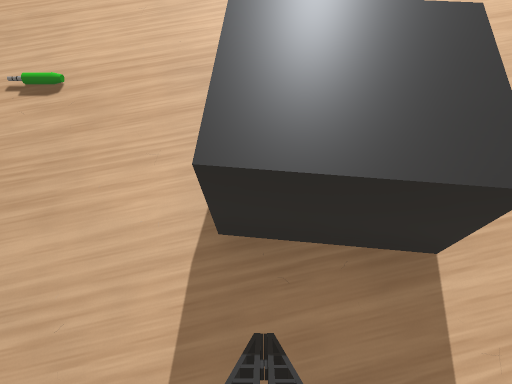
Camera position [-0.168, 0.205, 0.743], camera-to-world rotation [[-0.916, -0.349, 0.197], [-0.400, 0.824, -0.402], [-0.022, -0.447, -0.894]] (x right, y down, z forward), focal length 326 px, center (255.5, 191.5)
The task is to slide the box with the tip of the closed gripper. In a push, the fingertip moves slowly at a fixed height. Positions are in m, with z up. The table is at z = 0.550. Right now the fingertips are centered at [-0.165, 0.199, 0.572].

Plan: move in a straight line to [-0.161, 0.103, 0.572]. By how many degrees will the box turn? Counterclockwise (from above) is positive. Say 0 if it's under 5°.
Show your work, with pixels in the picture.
The push goes from [263, 338] to [320, 175].
In the picture, it goes mostly up.
The center of mass is at [338, 129]. Projected to the push's height, it's at [331, 149].
The push's line passes through the center of mass.
Pushing up, through the center of mass, slides it with almost no turn.
Answer: 0
